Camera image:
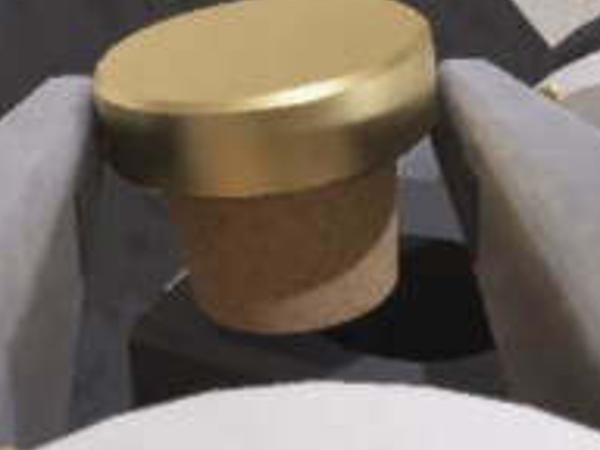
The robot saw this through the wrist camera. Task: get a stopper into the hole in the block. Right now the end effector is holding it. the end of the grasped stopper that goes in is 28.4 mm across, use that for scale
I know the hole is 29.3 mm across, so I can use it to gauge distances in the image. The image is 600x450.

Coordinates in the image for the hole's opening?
(412, 293)

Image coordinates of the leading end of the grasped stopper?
(294, 281)

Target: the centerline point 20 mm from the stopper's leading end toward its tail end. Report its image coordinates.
(270, 131)

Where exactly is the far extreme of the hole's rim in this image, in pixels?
(407, 234)

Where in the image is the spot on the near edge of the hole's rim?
(418, 362)

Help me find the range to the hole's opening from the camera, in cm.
17.6 cm

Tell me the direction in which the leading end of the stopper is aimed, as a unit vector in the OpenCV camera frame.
[0.18, 0.94, 0.29]

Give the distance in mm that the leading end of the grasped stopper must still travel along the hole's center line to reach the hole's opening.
1.8 mm

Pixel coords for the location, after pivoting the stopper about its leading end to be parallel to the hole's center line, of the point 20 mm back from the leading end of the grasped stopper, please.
(290, 134)

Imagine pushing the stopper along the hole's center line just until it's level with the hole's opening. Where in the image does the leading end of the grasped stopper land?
(295, 293)

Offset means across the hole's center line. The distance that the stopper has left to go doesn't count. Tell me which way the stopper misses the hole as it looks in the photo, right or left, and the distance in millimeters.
Left, 14.3 millimeters

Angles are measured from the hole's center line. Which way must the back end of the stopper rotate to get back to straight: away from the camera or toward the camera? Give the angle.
Toward the camera, 3°

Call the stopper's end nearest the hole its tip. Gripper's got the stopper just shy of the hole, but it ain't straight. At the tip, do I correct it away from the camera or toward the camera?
Away

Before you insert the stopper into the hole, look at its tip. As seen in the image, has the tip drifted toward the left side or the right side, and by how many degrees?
The right side, 7 degrees

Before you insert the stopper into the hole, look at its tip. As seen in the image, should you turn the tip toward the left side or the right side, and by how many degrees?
The left side, 7 degrees
